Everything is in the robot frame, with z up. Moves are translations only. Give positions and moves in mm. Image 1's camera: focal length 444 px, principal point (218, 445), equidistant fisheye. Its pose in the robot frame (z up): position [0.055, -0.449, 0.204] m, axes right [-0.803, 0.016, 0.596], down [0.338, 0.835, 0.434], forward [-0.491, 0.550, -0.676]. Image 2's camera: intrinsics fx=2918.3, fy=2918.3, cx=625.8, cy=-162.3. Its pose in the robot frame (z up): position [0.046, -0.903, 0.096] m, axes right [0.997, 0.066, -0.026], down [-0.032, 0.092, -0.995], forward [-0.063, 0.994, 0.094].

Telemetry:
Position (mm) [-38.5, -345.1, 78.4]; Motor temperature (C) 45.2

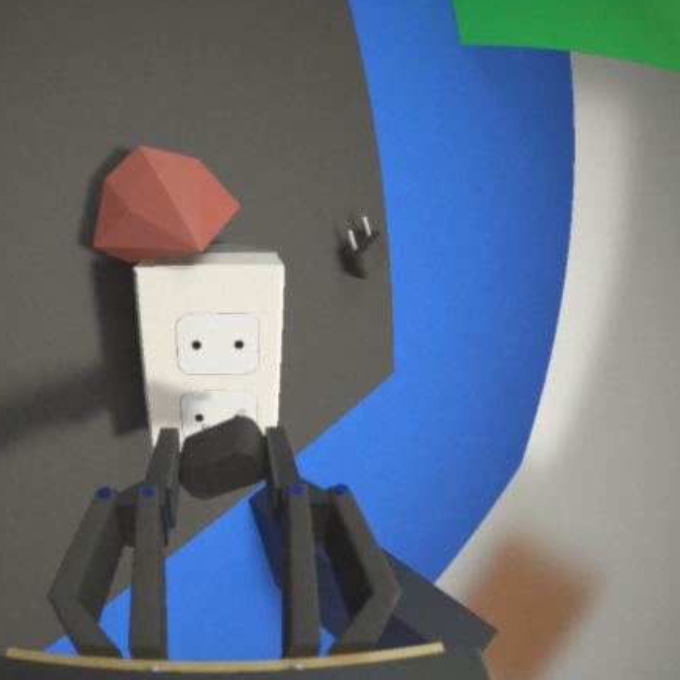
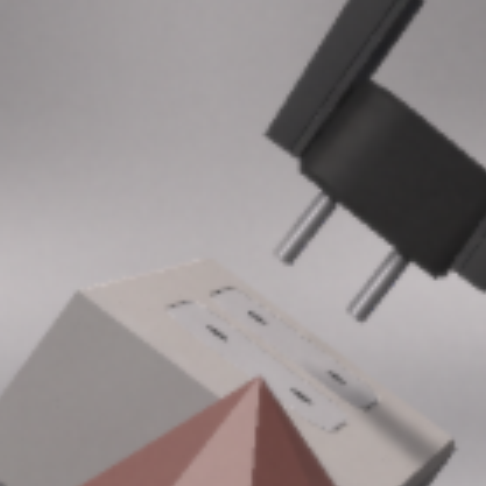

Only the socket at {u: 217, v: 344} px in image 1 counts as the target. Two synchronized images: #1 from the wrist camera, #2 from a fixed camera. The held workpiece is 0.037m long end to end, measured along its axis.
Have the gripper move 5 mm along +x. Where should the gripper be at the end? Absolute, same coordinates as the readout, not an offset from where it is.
[-33.5, -345.1, 78.4]
